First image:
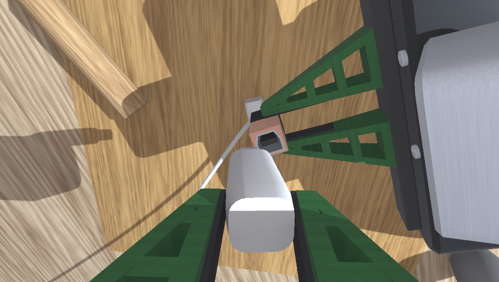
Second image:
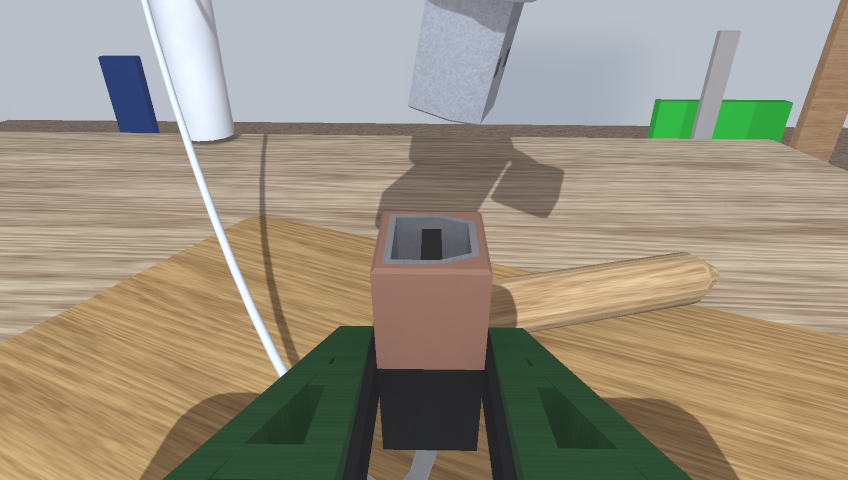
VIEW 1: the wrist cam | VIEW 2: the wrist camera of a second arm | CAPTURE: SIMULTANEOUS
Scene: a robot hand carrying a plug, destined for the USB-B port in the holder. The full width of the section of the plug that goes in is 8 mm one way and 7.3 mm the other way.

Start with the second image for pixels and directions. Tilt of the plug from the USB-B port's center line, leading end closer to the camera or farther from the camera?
farther
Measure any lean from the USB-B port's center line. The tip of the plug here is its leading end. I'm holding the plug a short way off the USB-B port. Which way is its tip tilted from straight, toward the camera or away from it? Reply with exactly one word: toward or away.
away
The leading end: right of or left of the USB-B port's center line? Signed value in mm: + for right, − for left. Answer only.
2.1
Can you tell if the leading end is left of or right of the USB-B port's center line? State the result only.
right
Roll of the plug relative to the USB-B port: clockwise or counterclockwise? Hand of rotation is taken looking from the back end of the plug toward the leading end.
clockwise
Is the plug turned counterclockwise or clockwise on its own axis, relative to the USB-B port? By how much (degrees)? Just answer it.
20° clockwise
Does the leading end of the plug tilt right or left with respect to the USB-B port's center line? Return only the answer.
left
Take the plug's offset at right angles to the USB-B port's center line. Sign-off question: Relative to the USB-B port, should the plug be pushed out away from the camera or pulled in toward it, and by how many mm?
In toward the camera, 7.0 mm
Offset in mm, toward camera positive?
-7.0 mm
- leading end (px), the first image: (248, 157)
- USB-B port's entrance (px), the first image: (269, 143)
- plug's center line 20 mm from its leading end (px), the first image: (252, 175)
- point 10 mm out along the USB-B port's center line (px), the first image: (269, 154)
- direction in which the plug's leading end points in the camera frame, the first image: [-0.05, -0.19, 0.98]
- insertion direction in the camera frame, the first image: [0.04, -0.40, 0.91]
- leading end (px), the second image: (453, 105)
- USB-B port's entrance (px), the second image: (431, 237)
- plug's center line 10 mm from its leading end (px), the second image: (477, 3)
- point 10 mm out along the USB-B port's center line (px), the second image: (432, 146)
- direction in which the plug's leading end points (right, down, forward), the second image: [-0.18, 0.75, 0.64]
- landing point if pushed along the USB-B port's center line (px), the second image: (450, 207)
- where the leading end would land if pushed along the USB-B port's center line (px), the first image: (250, 143)
